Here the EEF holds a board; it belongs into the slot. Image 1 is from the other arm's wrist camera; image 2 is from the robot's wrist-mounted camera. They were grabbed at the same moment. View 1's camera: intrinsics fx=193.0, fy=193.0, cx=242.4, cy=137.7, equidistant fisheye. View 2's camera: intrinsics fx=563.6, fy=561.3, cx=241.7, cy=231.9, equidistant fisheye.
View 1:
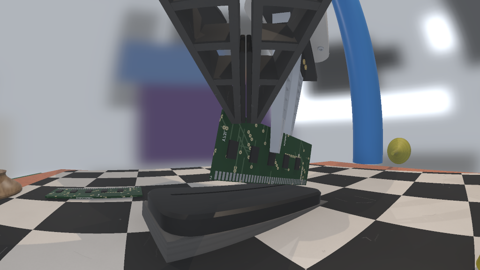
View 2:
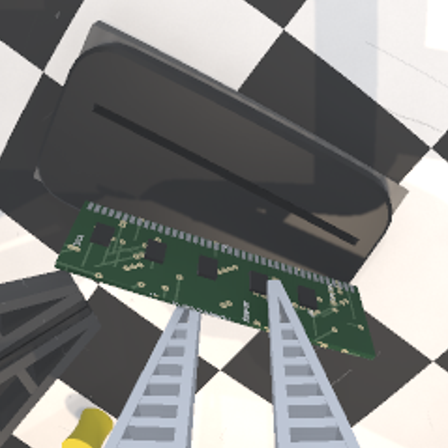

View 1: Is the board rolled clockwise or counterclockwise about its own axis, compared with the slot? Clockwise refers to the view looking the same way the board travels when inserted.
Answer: Counterclockwise
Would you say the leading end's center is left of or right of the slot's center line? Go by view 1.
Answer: Right
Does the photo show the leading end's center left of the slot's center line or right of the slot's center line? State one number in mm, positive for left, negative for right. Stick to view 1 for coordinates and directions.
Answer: -18.2
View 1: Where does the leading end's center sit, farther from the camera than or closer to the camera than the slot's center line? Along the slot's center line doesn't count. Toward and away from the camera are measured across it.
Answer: Closer
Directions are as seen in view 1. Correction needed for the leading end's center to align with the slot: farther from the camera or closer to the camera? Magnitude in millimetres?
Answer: 7.0 mm farther
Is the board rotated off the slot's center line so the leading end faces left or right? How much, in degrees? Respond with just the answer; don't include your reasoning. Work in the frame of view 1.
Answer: 7 deg left
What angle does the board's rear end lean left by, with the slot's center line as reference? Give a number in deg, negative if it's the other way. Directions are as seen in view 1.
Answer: -7
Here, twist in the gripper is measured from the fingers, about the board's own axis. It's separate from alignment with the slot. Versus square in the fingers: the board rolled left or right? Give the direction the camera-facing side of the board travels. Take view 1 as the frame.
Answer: Left
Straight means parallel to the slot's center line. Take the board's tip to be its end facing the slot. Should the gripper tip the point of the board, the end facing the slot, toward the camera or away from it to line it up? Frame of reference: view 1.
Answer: Away from it
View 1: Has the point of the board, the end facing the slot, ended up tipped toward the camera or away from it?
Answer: Toward the camera
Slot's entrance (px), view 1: (239, 190)
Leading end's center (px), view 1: (271, 184)
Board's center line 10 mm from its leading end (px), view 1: (274, 166)
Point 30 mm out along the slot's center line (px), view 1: (241, 140)
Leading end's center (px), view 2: (226, 247)
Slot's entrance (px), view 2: (227, 174)
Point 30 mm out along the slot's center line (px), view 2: (211, 221)
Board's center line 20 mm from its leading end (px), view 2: (224, 291)
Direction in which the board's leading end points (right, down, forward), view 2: [0.00, -0.53, 0.85]
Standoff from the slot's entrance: 5.7 mm
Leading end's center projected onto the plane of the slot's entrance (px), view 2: (228, 238)
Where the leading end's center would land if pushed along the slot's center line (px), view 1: (270, 193)
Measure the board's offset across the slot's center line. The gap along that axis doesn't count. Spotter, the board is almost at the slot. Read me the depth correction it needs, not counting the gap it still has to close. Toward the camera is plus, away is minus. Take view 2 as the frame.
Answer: +18.8 mm
